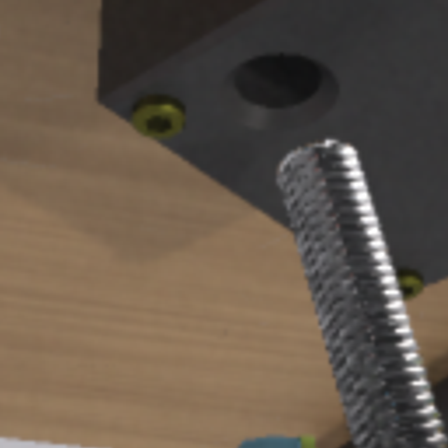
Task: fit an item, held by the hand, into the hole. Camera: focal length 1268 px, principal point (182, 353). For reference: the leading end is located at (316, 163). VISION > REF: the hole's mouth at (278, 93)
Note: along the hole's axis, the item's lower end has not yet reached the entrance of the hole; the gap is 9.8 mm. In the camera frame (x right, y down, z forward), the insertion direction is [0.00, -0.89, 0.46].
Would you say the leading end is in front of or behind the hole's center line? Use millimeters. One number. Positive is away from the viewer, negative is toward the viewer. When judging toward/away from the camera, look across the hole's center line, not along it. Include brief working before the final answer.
Leading end at (316, 163), hole at (278, 93)
Gap along the axis ≈ 9.8 mm
Pushed straight in, it lands at (312, 97)
Its miss has a component of 6.0 px away from the viewer
Scale that way ≈ 5.24 px/mm
Offset = 6.0 / 5.24 = 1.1 mm
So: 1.1
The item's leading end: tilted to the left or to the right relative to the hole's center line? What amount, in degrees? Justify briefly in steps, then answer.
Leading end at (316, 163)
30 mm back along its center line: (383, 388)
If it were straight, that would be at (328, 390)
The difference has a component of 55.8 px to the right
At about 9.32 px/mm, that's 55.8 / 9.32 = 6.0 mm
Its back end leans asin(6.0 / 30) = 12° that way, so its leading end points to the left
So: left, 12°
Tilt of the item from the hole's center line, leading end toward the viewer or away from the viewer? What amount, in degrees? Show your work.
If it were straight, the item would be seen about 54° from end-on
It's seen about 58° from end-on
Its back end leans 58 - 54 = 4° away from the viewer, so its leading end points toward the viewer
So: toward, 4°
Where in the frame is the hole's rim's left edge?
(235, 96)
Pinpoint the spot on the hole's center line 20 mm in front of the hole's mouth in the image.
(284, 231)
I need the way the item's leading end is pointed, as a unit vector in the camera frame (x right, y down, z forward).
[-0.20, -0.88, 0.43]
